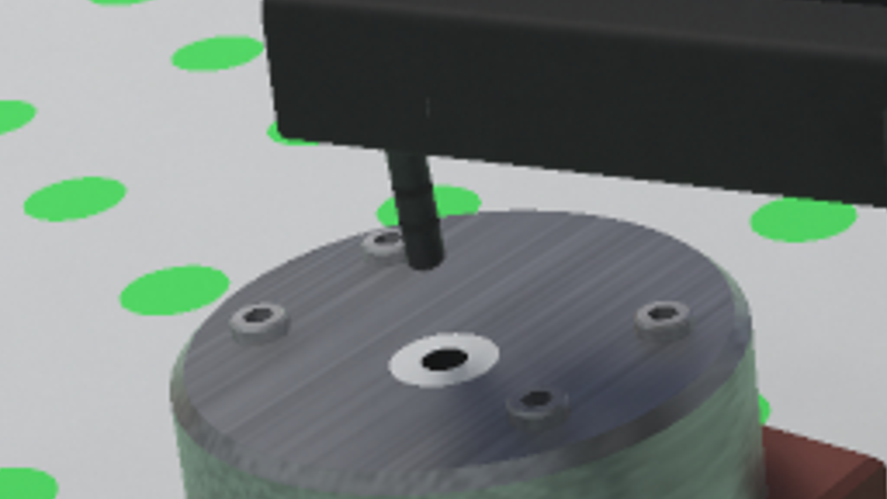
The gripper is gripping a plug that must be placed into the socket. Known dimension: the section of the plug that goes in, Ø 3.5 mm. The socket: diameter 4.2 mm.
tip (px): x=427, y=264
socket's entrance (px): x=444, y=359
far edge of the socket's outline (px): x=442, y=349
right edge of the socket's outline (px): x=467, y=356
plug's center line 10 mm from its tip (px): x=408, y=166
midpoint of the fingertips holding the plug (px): x=357, y=7
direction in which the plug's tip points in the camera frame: [0.12, 0.91, 0.41]
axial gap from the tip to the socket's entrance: 8.9 mm
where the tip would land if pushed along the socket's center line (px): x=438, y=353
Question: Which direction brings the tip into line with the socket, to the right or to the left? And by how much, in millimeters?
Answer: right, 0.4 mm
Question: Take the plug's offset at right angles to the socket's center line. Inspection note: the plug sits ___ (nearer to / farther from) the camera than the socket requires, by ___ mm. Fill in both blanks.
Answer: Farther from, 1.3 mm
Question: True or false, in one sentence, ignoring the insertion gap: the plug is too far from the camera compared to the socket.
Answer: True, it is too far from the camera.
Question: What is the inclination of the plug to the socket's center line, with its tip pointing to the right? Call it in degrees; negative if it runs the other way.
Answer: +3
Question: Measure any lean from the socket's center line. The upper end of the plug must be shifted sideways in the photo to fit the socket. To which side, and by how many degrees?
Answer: Right, 3°
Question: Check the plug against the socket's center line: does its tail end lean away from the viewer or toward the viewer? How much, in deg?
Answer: toward, 5°
